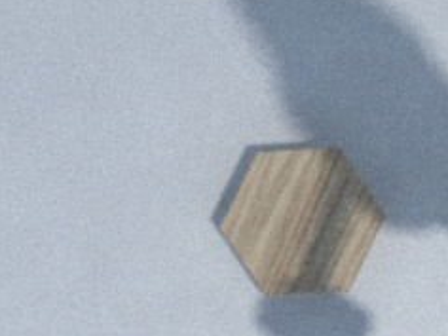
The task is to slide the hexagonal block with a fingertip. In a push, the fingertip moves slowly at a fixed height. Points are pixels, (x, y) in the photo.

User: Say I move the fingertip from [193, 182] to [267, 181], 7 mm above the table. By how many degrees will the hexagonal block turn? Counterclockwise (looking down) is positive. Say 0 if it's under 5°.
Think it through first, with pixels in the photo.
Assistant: In the photo, it goes mostly right.
The center of mass is at [303, 222].
The push's line passes above the center of mass.
Pushing right, above the center of mass, turns it clockwise.
Answer: -15
